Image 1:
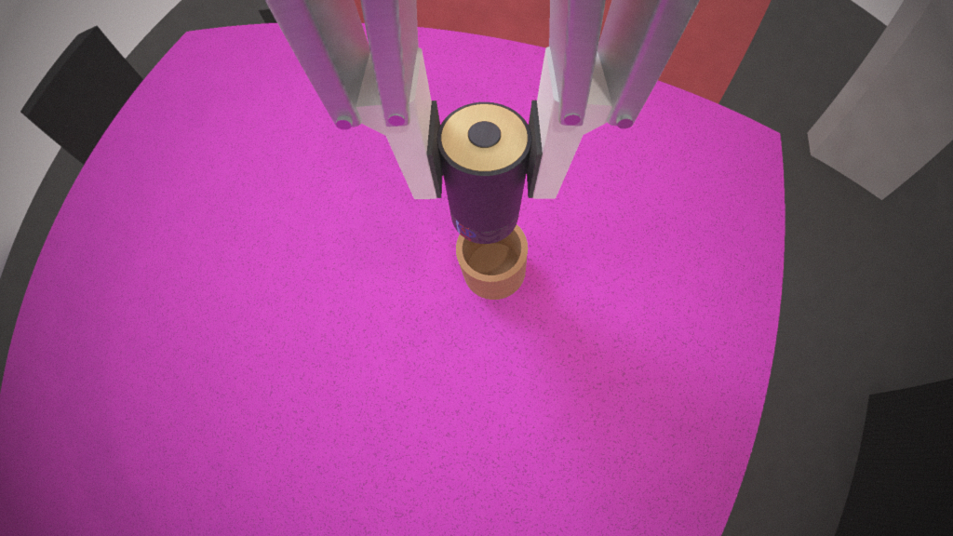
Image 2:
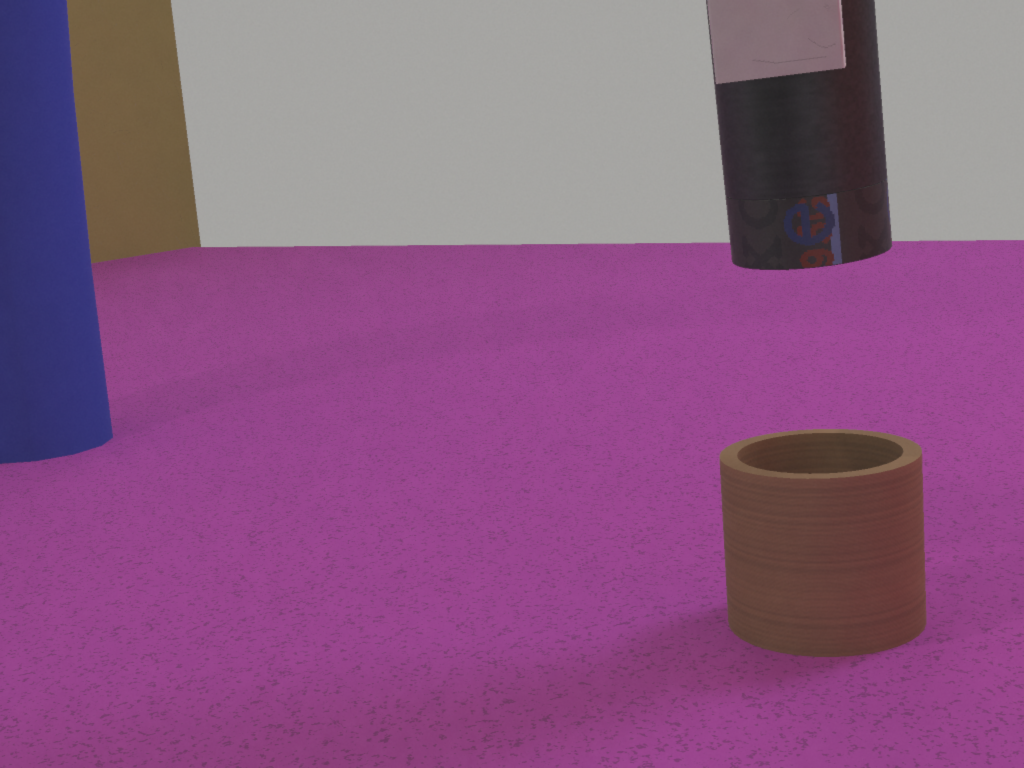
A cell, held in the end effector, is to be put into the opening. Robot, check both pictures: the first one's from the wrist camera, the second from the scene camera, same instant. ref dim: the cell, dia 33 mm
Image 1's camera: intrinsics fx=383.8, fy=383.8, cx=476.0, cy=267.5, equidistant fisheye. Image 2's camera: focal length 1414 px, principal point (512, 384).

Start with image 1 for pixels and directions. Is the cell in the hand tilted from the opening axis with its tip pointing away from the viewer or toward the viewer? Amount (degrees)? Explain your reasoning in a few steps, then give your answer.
Tip at (484, 212)
50 mm back along its center line: (484, 153)
If it were straight, that would be at (476, 149)
The difference has a component of 4.9 px toward the viewer
At about 2.09 px/mm, that's 4.9 / 2.09 = 2.3 mm
Its upper end leans asin(2.3 / 50) = 3° that way, so its tip points away from the viewer
So: 3° away
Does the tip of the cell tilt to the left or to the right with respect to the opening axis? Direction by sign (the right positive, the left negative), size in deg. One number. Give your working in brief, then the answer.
Tip at (484, 212)
50 mm back along its center line: (484, 153)
If it were straight, that would be at (476, 149)
The difference has a component of 7.9 px to the right
At about 2.7 px/mm, that's 7.9 / 2.7 = 2.9 mm
Its upper end leans asin(2.9 / 50) = 3° that way, so its tip points to the left
So: -3
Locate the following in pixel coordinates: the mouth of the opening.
(491, 247)
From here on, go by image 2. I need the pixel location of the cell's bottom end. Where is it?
(811, 254)
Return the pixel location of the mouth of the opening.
(819, 452)
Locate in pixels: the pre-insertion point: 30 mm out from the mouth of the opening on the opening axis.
(813, 314)
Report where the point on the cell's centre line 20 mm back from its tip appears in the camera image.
(803, 159)
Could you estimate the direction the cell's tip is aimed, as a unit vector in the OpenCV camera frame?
[0.14, 0.96, 0.24]
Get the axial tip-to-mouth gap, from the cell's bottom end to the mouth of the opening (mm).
42.4
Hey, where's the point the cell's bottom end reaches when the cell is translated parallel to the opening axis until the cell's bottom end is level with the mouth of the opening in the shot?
(819, 450)
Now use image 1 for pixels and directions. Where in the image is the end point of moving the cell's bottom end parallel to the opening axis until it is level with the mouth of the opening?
(489, 247)
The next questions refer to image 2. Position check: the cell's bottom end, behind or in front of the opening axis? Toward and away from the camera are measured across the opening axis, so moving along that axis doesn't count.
Behind
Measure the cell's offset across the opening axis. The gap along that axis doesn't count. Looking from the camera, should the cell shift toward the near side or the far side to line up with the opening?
Near side
